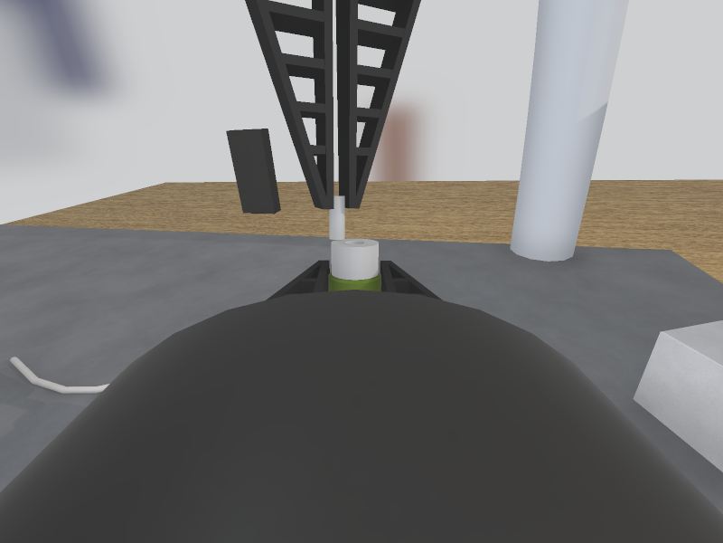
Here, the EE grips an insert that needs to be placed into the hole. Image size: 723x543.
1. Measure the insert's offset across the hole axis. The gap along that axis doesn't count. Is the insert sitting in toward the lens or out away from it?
out
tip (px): x=337, y=238
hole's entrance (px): x=354, y=242
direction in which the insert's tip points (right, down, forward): [-0.02, 0.98, 0.22]
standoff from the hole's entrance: 0.3 mm
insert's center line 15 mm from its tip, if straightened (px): x=336, y=204
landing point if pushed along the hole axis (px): x=337, y=239
